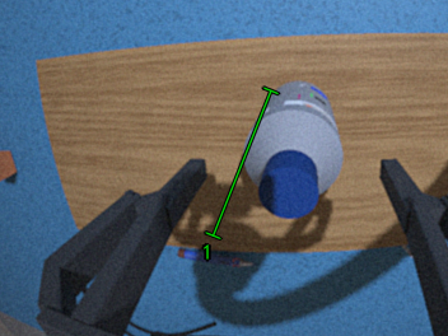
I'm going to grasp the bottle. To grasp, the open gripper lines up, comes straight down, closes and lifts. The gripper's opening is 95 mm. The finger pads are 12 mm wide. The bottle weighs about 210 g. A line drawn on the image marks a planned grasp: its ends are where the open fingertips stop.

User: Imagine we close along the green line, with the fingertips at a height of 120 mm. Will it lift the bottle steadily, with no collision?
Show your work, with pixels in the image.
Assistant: Open fingertips: (213, 235) and (271, 90)
Way in: clear.
Between the pads: nothing. They close 6 mm to the side of it.
Answer: No.
